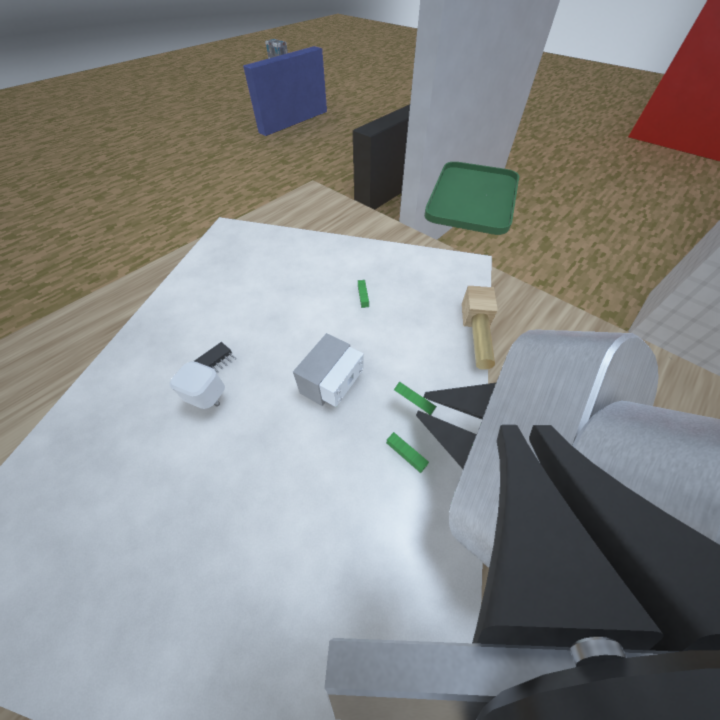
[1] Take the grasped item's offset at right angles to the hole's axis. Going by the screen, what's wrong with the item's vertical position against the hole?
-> It's high
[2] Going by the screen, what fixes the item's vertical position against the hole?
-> Bring it lower
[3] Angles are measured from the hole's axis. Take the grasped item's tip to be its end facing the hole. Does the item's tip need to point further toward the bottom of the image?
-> Yes
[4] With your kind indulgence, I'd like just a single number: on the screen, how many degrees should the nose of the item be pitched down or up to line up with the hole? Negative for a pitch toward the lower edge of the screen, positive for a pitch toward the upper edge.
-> -8°
